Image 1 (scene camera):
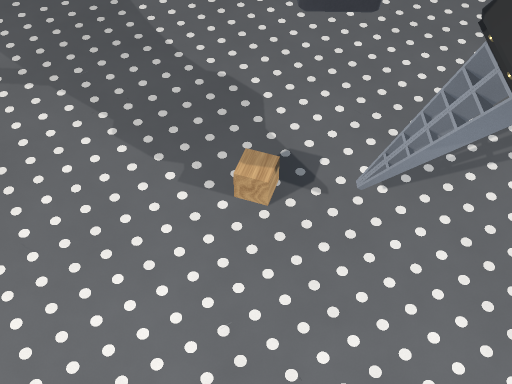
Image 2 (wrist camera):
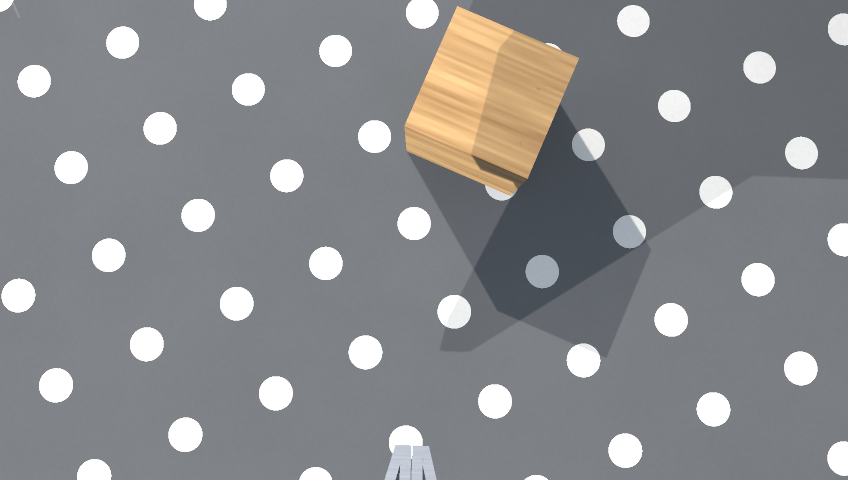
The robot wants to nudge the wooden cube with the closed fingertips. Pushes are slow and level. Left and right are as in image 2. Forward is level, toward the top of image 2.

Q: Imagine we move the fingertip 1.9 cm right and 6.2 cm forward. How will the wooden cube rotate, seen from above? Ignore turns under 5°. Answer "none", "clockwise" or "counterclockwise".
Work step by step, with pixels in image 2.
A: The push goes from (411, 452) to (501, 148).
In image 2, it goes mostly up.
The center of mass is at (485, 108).
The push's line passes right of the center of mass.
Pushing up, right of the center of mass, turns it counterclockwise.
Answer: counterclockwise
